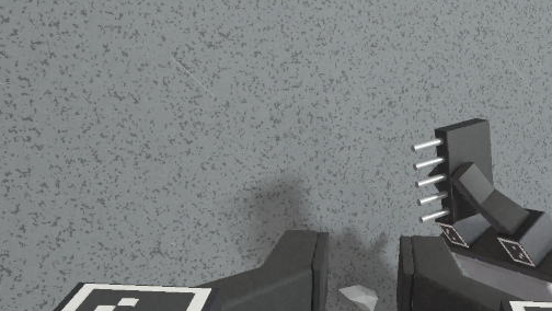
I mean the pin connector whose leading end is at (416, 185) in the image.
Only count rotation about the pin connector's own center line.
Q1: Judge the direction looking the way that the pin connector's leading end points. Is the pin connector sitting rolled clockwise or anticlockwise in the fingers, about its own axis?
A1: anticlockwise
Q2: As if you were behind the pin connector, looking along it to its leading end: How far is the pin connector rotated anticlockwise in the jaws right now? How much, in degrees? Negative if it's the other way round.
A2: 7
